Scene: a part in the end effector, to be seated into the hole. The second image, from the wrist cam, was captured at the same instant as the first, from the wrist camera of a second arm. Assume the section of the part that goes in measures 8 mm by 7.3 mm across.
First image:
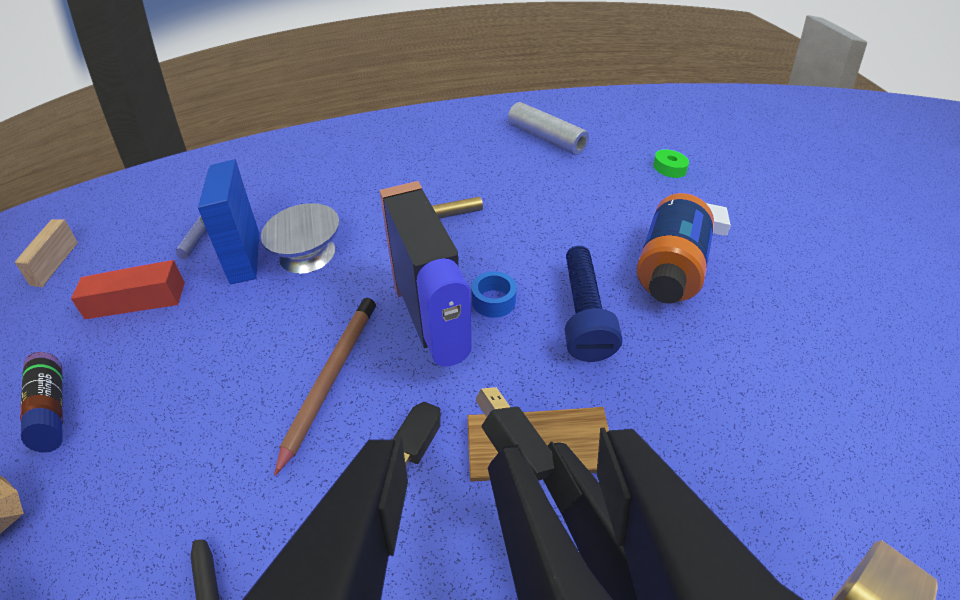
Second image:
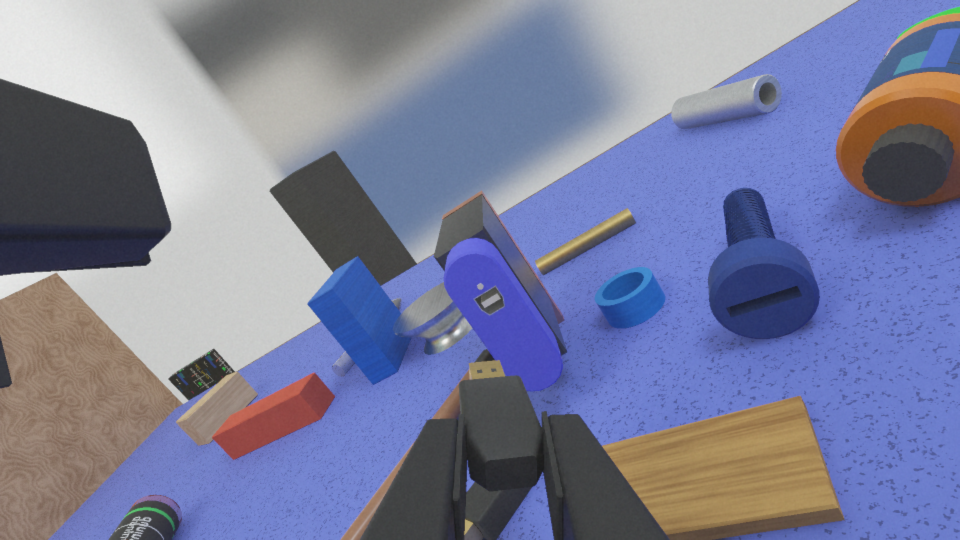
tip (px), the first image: [484, 393]
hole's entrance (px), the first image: [451, 313]
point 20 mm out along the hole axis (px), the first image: [467, 345]
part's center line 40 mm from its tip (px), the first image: [538, 472]
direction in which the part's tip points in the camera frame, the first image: [-0.49, -0.63, 0.61]
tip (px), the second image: [484, 374]
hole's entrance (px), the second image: [490, 301]
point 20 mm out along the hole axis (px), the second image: [492, 326]
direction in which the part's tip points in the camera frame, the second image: [-0.11, -0.26, 0.96]
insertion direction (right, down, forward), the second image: [-0.01, -0.33, 0.94]
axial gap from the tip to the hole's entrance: 46.3 mm
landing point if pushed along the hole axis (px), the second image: [482, 304]
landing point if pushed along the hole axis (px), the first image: [445, 314]
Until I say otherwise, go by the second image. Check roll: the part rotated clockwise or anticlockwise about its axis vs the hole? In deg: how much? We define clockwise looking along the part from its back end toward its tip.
clockwise, 30.3°
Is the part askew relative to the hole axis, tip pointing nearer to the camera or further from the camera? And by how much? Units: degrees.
further, 3.8°
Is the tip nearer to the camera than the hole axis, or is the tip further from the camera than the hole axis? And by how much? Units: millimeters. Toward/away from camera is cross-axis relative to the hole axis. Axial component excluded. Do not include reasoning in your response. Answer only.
further, 0.9 mm
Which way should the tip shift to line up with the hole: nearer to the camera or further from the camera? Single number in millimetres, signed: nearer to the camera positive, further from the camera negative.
0.9
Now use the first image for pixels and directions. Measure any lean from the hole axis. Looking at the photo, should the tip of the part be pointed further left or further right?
It should be pointed further right.
